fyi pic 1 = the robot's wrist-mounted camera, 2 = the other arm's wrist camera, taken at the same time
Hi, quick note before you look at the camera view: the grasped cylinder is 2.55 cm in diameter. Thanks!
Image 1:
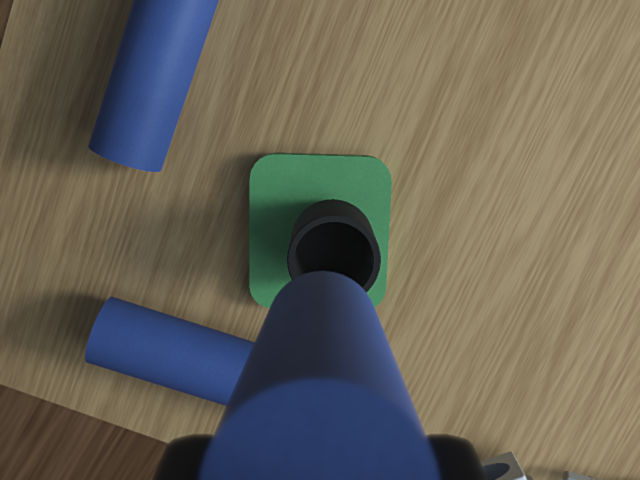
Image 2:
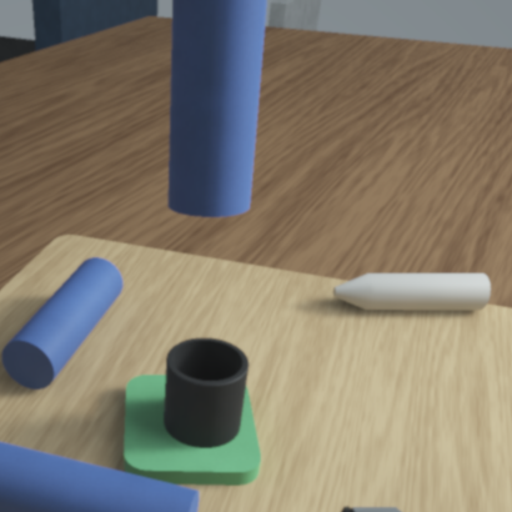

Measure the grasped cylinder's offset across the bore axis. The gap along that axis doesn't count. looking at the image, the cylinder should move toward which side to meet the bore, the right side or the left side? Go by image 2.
the right side

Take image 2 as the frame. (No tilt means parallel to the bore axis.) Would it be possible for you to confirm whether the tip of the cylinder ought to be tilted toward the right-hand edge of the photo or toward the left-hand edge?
It ought to be tilted toward the left-hand edge.

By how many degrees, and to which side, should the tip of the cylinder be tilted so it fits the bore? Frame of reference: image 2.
2° to the left

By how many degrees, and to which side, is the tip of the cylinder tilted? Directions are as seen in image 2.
2° to the right

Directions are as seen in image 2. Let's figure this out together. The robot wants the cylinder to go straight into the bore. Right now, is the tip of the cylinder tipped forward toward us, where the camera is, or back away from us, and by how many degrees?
Forward toward us, 8 degrees.

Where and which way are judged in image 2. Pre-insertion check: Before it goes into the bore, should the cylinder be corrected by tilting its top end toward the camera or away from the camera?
Its top end should be tilted 8° toward the camera.
